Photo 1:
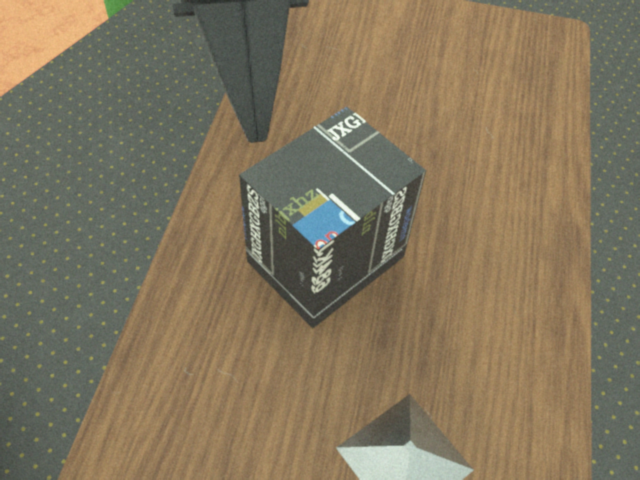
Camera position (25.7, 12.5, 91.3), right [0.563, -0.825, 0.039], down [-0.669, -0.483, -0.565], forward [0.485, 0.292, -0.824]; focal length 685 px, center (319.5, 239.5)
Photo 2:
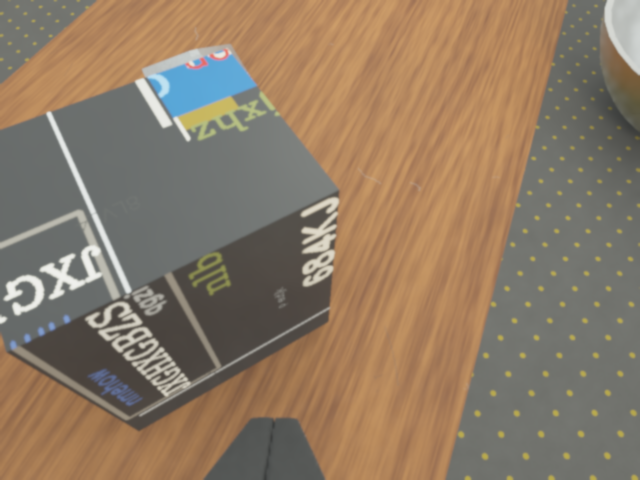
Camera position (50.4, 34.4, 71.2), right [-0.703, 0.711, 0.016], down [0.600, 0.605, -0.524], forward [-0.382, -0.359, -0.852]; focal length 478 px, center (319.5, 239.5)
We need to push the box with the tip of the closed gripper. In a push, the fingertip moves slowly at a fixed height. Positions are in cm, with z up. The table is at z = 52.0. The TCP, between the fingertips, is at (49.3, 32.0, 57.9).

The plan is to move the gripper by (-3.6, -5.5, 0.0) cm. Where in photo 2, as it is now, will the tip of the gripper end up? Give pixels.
(243, 220)

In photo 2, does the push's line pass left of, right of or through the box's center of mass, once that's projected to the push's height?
Right of it

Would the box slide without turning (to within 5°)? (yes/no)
no

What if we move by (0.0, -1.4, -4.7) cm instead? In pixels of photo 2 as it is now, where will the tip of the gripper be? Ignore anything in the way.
(256, 420)

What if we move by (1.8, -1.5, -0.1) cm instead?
(185, 431)

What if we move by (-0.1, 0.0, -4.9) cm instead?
(286, 449)

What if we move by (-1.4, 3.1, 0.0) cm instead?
(398, 473)
